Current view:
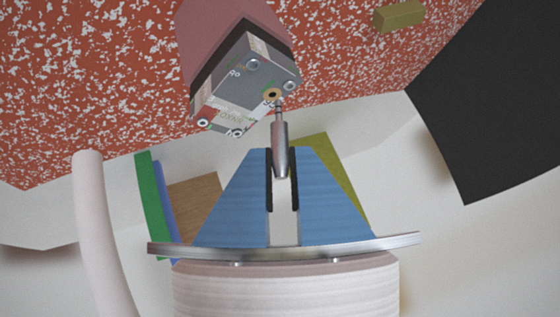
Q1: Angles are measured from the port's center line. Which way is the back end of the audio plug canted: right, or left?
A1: It's canted left.
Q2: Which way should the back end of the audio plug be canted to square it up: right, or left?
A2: It should be canted right.
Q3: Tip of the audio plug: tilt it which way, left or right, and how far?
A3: 12° to the left
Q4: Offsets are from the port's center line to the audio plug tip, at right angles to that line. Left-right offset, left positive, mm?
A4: -2.0 mm
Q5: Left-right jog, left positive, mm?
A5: 2.0 mm
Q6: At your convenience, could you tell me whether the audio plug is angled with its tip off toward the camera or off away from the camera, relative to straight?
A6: Toward
